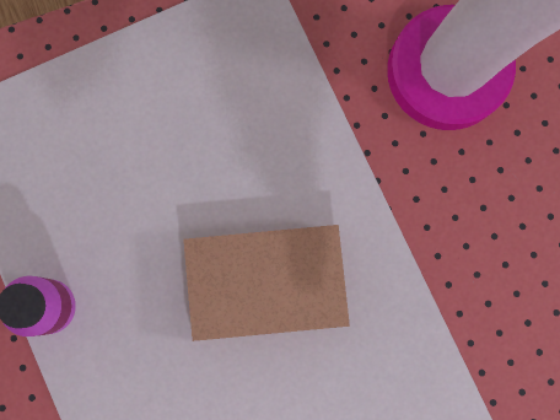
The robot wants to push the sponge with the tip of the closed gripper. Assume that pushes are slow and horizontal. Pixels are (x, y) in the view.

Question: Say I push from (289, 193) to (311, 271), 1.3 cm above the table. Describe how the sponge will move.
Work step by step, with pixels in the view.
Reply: In the view, it goes mostly down.
The center of mass is at (265, 283).
The push's line passes right of the center of mass.
Pushing down, right of the center of mass, turns it clockwise.
Answer: It slides, and turns clockwise by about 35° (seen from above).
